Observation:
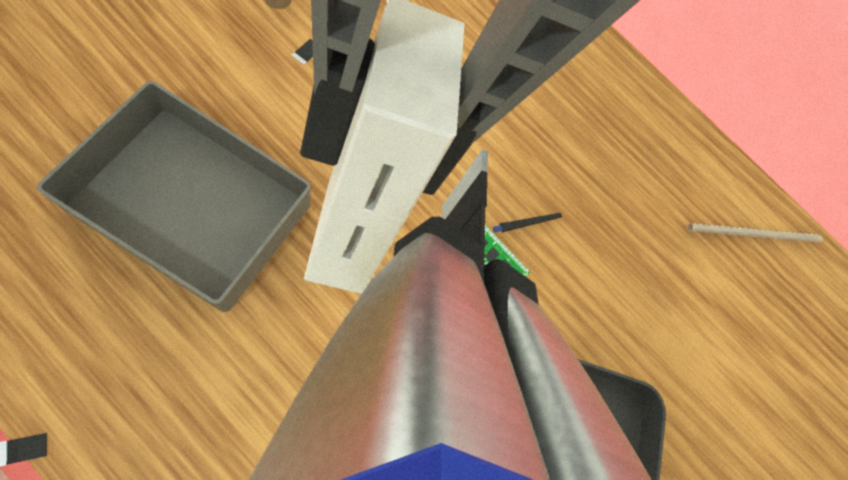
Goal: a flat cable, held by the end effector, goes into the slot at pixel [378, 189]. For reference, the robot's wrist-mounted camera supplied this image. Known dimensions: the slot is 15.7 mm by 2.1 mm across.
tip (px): [463, 180]
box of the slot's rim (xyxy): [363, 164, 394, 212]
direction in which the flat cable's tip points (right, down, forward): [0.09, -0.81, 0.58]
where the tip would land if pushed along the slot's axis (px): [466, 122]
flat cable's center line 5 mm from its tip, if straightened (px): [461, 206]
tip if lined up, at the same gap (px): [368, 242]
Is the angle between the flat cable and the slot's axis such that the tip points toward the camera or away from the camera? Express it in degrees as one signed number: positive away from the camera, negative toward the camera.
0.7
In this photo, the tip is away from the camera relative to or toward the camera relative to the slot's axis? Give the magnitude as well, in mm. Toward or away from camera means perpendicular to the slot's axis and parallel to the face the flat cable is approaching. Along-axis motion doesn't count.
21.2 mm toward
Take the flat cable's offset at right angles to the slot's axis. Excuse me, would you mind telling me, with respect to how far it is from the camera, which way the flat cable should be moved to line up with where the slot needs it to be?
Farther from the camera
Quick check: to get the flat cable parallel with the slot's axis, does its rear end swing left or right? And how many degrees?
0.1° right
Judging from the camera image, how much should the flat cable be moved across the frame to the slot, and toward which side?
14.5 mm toward the left
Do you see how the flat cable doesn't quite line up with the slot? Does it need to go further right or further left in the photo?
It needs to go further left.
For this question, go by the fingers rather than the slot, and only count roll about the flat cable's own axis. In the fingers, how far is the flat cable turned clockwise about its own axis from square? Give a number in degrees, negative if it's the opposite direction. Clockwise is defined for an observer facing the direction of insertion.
-21.3
